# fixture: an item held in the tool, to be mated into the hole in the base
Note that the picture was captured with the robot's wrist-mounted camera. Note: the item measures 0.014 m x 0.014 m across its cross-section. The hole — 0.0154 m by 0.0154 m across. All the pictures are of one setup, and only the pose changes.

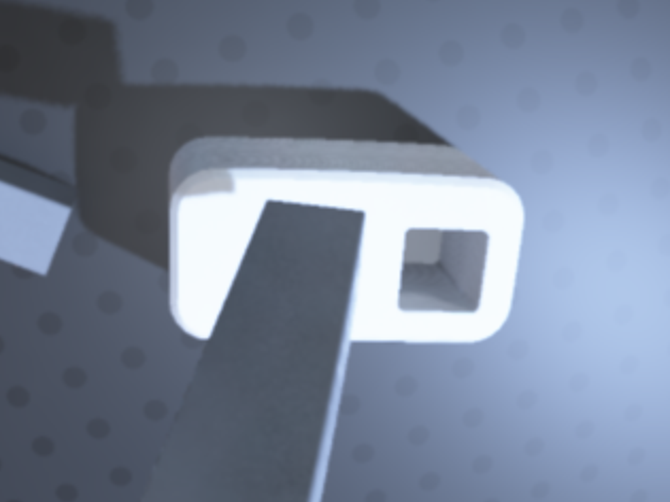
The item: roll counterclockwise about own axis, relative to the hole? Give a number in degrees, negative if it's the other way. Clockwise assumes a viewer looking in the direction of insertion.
0

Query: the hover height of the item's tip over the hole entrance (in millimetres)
22.5 mm

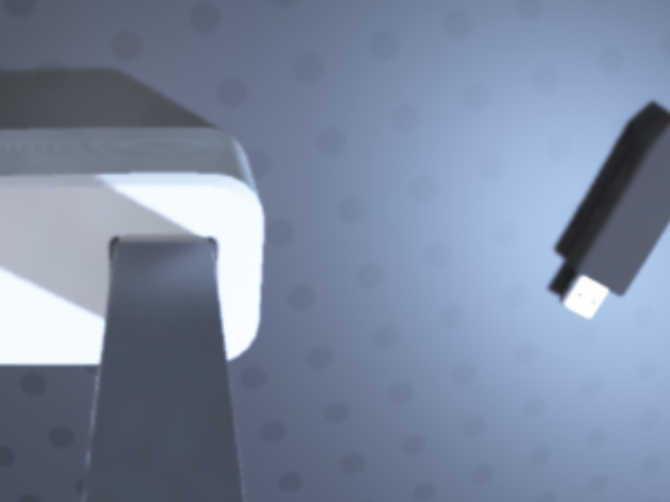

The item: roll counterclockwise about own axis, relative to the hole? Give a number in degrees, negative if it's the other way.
0

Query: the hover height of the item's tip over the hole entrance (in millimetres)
0.1 mm

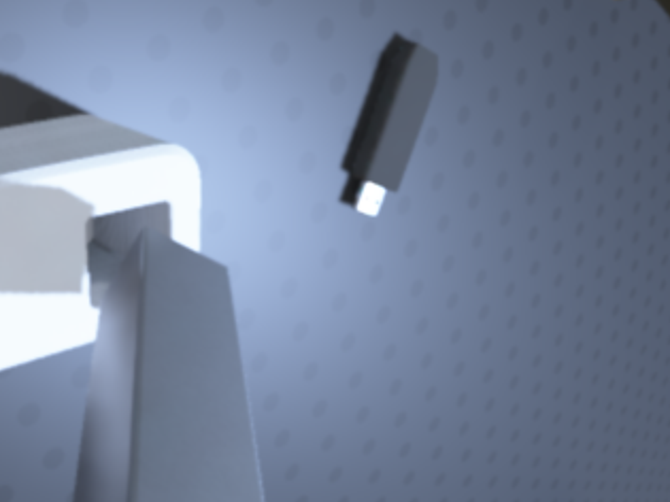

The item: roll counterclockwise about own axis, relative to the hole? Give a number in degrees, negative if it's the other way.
-29

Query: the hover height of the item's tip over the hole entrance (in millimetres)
12.5 mm

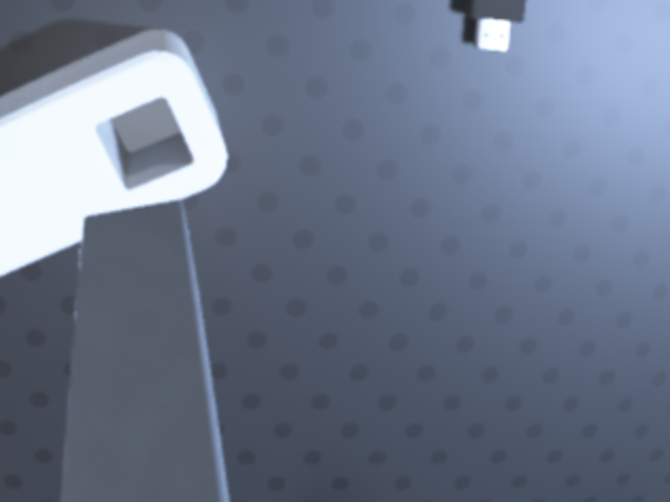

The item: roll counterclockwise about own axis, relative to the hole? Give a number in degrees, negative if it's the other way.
-14

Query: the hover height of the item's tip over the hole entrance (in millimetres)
52.5 mm

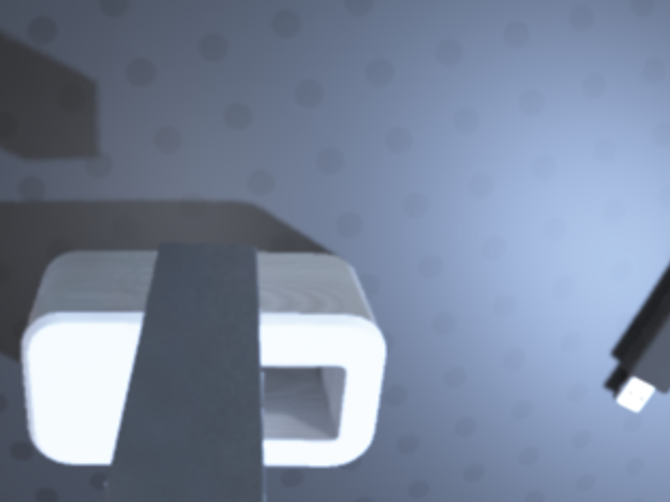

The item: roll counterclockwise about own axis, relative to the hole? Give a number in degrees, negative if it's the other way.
0

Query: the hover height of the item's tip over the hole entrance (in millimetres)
10.6 mm
